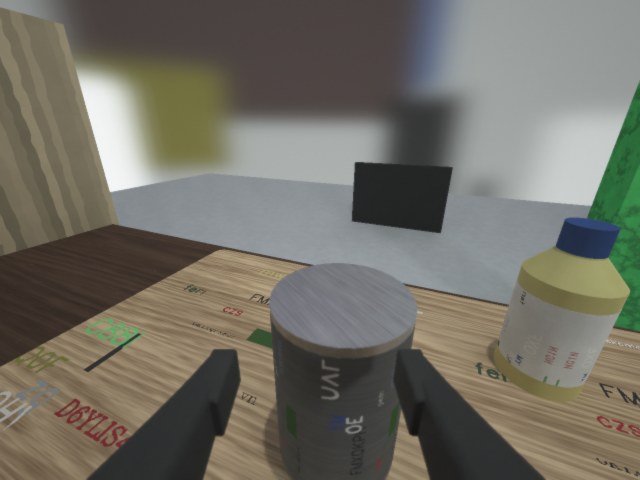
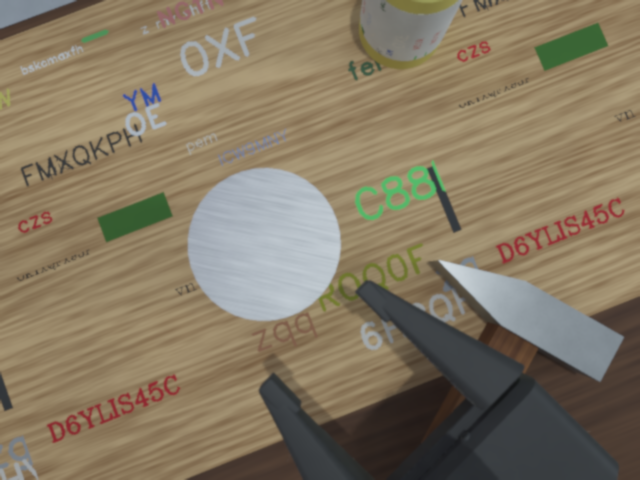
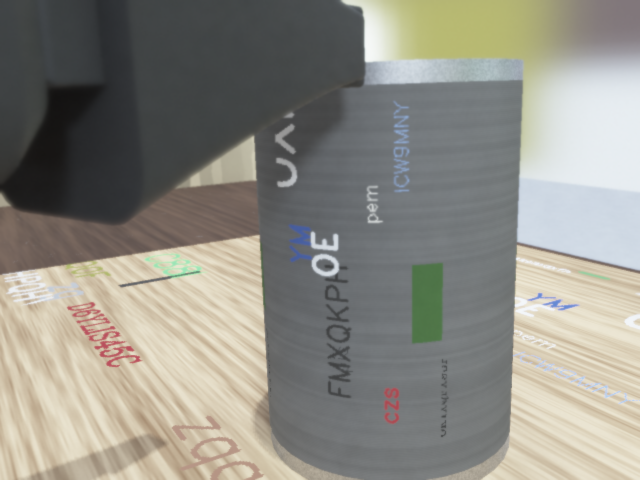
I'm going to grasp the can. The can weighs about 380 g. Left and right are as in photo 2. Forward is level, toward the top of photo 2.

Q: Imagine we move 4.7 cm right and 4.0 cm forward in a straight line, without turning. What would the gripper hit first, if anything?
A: Nothing
